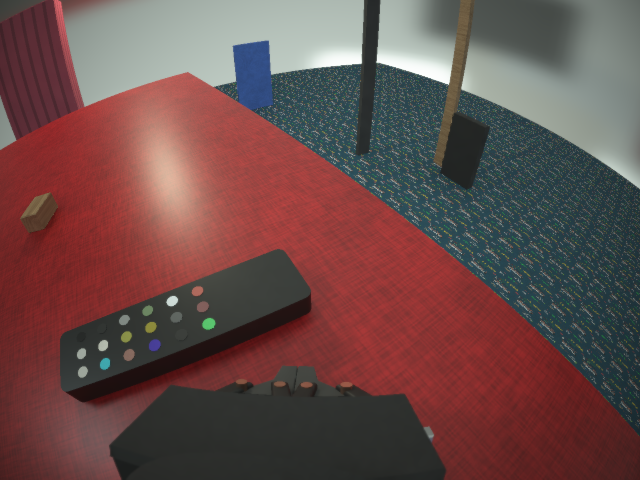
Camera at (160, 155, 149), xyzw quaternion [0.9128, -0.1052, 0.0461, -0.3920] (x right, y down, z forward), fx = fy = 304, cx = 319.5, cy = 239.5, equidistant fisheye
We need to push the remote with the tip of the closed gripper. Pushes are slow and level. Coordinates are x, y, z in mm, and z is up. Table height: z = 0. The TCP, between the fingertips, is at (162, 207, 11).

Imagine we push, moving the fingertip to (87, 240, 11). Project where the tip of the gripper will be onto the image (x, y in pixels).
(152, 339)

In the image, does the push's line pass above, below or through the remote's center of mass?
Below it

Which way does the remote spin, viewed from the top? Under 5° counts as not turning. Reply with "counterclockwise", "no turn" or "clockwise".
clockwise

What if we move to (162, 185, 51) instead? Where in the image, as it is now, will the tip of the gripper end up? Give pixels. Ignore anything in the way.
(303, 396)

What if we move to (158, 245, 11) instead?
(277, 315)

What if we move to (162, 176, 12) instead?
(312, 441)
